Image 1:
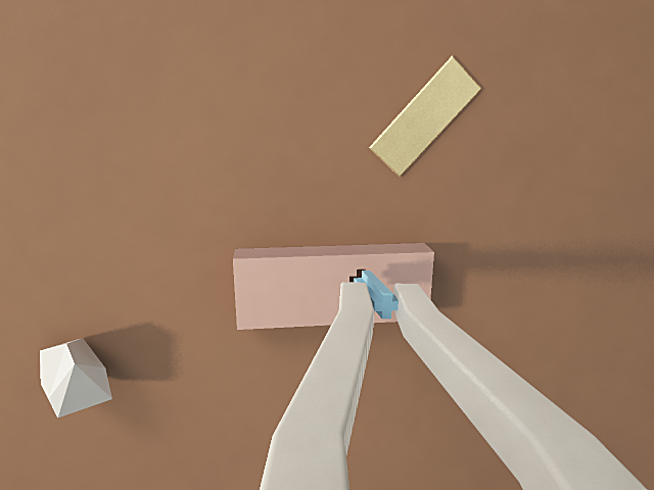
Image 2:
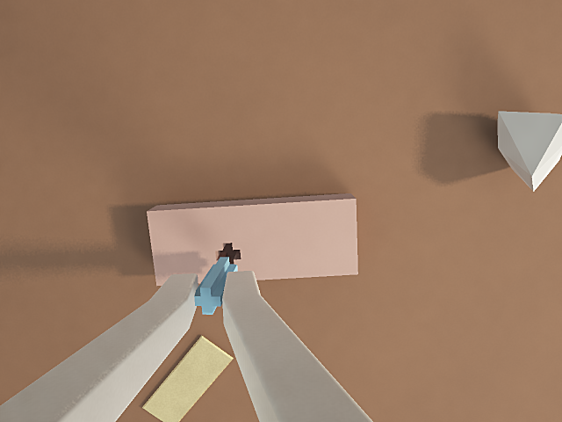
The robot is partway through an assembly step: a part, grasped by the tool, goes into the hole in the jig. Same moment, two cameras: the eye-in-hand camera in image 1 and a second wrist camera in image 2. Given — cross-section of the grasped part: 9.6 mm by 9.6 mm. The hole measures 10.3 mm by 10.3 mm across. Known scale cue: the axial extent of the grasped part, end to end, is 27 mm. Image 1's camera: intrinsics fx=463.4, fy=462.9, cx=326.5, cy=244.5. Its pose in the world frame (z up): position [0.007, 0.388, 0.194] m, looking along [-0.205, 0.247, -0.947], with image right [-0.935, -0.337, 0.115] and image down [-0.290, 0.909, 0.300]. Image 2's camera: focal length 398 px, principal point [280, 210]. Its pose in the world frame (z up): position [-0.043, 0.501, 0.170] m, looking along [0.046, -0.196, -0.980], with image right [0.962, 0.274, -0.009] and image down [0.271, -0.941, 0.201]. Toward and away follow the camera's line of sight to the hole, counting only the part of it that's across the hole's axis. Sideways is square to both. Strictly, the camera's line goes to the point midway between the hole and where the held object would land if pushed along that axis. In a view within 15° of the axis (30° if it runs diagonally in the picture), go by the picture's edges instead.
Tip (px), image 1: [365, 281]
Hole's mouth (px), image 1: [361, 280]
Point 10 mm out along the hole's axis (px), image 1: [365, 289]
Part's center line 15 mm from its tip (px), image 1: [376, 294]
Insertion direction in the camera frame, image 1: [-0.11, -0.30, 0.95]
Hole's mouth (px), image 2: [228, 255]
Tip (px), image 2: [225, 268]
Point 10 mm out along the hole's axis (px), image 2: [224, 263]
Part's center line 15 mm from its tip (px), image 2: [215, 285]
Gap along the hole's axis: 8.3 mm
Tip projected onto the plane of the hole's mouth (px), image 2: [228, 261]
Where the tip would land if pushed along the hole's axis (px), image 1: [361, 274]

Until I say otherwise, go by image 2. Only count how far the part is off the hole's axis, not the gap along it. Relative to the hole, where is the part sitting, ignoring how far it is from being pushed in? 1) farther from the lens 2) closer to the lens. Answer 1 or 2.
1

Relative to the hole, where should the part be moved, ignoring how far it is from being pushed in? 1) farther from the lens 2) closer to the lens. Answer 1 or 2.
2

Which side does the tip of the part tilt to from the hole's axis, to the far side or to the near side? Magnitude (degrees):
5° to the near side

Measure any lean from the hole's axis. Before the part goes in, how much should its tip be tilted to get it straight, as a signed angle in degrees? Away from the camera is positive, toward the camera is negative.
+5°

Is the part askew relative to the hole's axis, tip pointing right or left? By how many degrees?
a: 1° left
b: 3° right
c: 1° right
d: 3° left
b

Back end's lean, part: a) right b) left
b

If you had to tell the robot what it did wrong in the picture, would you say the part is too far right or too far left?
I'd say it's too far right.

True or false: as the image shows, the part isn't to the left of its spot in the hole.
True
